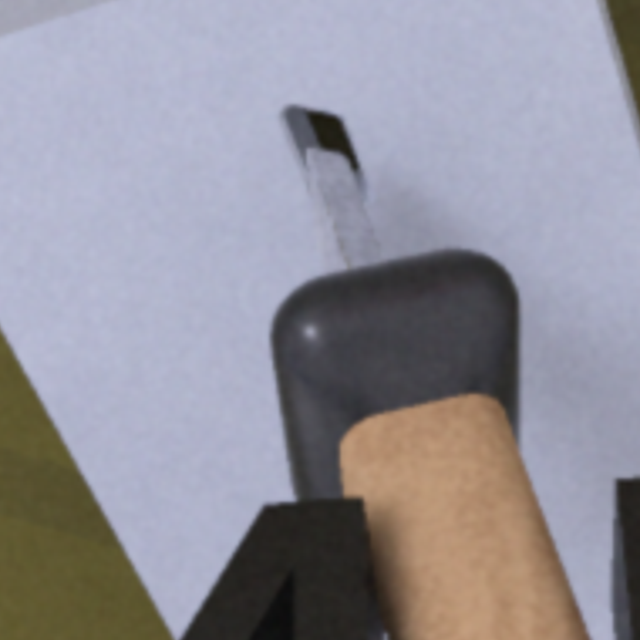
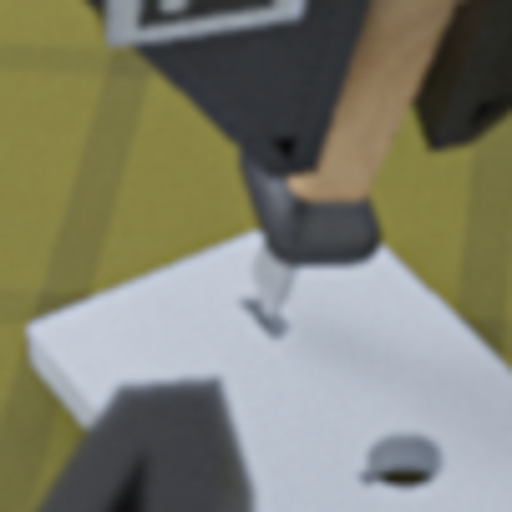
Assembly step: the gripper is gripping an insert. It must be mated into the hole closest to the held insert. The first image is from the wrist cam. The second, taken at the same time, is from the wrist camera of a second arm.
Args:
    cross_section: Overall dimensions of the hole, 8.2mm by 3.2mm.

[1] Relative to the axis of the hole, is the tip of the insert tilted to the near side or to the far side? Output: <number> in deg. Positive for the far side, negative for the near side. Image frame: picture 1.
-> -11

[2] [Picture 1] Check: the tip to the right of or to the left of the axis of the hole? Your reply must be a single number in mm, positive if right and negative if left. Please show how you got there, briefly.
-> Tip at (329, 191), hole at (331, 165)
Gap along the axis ≈ 3.1 mm
Pushed straight in, it lands at (332, 164)
Its miss has a component of 1.5 px right
Scale that way ≈ 16.89 px/mm
Offset = 1.5 / 16.89 = 0.1 mm
Answer: 0.1

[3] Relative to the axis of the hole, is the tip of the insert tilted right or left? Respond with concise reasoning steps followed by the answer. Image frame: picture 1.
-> Tip at (329, 191)
30 mm back along its center line: (468, 590)
If it were straight, that would be at (296, 512)
The difference has a component of 183.3 px right
At about 20.29 px/mm, that's 183.3 / 20.29 = 9.0 mm
Its rear end leans asin(9.0 / 30) = 17° that way, so its tip points left
Answer: left

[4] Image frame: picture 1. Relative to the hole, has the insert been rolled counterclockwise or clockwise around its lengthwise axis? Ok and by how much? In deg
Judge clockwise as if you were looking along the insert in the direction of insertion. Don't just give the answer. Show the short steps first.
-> Across its tip, its midline runs from (309, 195) to (350, 186)
Matched to the hole, that would run from (310, 199) to (349, 183)
So it's rolled about 15° clockwise
Answer: clockwise, 15°
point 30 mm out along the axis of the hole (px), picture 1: (298, 474)
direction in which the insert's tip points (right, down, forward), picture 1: [-0.26, -0.81, 0.53]
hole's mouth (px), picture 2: (267, 314)
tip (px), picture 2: (267, 293)
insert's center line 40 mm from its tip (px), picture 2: (378, 41)
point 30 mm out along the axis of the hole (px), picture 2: (255, 98)
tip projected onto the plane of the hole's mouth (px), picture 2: (268, 314)
